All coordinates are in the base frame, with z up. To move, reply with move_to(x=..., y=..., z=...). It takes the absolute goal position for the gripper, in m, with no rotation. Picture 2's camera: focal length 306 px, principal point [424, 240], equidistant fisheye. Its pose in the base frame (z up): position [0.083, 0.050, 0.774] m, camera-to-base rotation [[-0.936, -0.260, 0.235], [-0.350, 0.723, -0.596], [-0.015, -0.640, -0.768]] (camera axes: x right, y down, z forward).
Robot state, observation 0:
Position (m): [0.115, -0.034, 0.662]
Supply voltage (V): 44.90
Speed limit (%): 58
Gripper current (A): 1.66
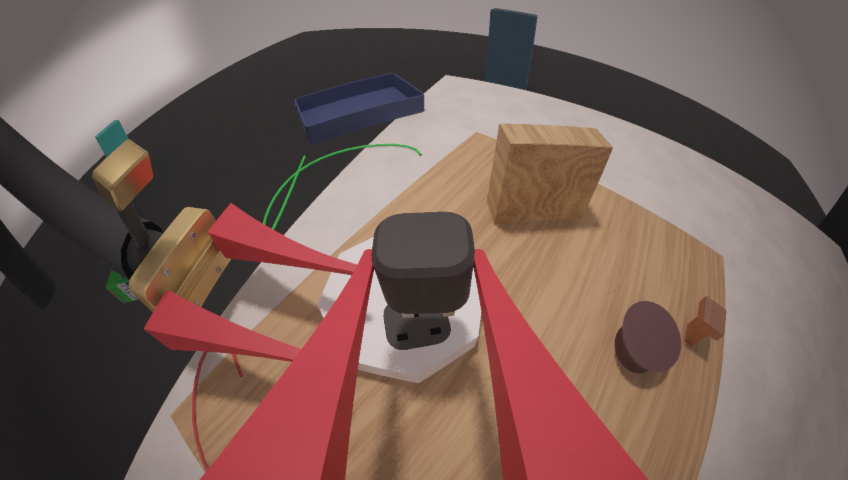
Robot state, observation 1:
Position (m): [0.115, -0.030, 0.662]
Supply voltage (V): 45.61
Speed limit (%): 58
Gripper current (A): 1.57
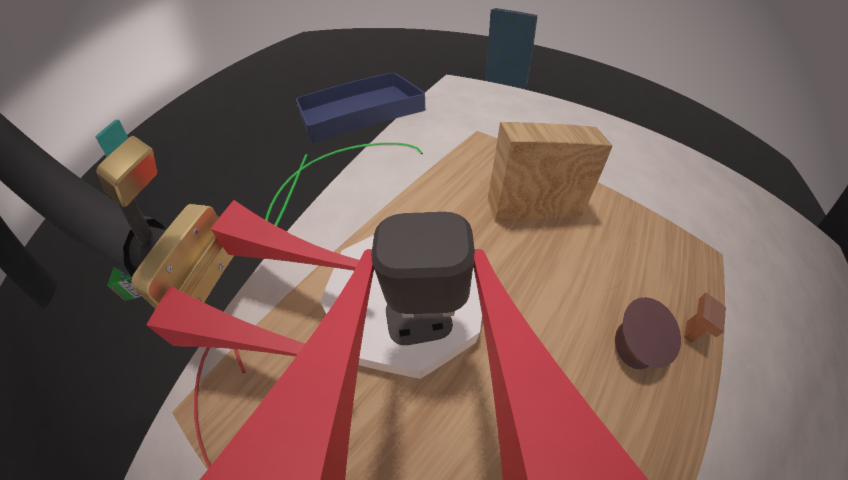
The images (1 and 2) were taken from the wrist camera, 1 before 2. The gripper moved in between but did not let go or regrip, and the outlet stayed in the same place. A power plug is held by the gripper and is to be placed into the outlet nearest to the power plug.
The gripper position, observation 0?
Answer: [0.115, -0.034, 0.662]
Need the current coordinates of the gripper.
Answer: [0.115, -0.030, 0.662]
